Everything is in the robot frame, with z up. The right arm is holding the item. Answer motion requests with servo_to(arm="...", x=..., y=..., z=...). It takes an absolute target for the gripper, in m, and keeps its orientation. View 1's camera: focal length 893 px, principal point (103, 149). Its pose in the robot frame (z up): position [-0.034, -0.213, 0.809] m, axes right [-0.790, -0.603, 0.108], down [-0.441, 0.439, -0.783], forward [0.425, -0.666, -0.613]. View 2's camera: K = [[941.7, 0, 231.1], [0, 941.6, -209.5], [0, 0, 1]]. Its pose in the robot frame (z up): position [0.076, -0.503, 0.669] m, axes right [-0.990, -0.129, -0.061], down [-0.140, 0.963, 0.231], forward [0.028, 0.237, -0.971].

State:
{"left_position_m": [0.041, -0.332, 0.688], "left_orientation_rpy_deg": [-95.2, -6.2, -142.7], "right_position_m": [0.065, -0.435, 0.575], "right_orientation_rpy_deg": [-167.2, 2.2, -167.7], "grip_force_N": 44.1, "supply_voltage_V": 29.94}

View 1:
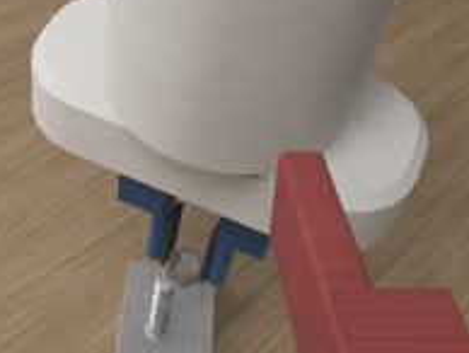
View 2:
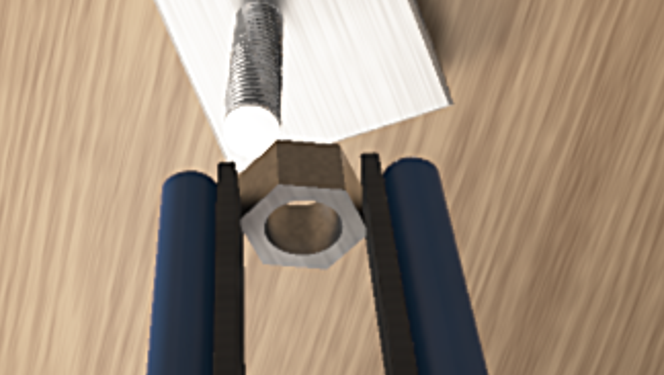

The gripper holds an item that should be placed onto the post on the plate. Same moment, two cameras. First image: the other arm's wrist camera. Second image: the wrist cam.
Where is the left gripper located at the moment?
[0.041, -0.332, 0.688]

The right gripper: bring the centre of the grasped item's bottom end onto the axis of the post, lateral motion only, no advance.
servo_to(arm="right", x=0.071, y=-0.434, z=0.575)
